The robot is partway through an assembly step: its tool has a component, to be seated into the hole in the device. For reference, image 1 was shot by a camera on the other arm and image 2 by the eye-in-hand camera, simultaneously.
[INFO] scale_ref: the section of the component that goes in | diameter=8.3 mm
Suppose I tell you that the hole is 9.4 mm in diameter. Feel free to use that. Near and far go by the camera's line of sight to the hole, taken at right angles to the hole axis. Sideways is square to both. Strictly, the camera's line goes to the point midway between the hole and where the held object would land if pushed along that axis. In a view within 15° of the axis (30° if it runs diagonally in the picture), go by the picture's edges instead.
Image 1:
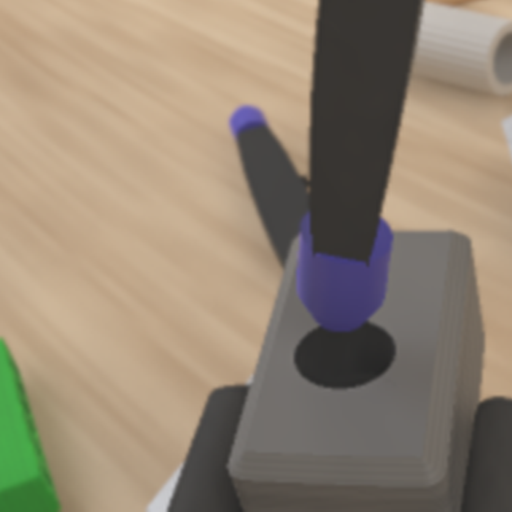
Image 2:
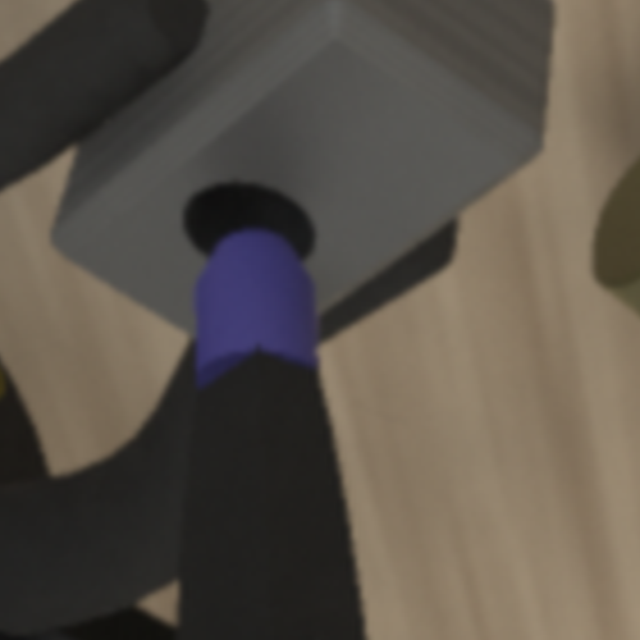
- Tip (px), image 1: (338, 312)
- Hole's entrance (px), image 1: (344, 353)
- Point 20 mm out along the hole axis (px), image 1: (307, 184)
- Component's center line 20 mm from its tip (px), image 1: (356, 147)
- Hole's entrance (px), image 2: (248, 229)
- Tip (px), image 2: (254, 250)
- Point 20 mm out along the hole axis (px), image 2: (202, 452)
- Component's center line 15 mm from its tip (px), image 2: (260, 443)
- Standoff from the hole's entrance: 3.5 mm
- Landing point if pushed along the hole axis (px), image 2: (261, 214)
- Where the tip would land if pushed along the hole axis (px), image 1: (344, 339)
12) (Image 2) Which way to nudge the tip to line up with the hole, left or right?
Left
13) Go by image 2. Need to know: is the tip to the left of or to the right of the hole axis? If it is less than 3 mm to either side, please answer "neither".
neither
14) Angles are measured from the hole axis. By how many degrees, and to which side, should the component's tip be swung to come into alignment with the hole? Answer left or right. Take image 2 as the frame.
11.2 degrees, right
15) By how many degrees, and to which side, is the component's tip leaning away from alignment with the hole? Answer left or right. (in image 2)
11.2 degrees, left
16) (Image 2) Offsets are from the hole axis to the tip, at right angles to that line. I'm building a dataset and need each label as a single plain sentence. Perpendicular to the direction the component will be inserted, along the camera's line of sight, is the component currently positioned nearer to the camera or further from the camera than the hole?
It is positioned nearer to the camera.
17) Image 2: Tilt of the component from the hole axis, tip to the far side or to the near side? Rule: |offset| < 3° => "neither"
Near side
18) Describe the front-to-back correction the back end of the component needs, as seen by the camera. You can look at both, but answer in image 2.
Leaning toward the camera
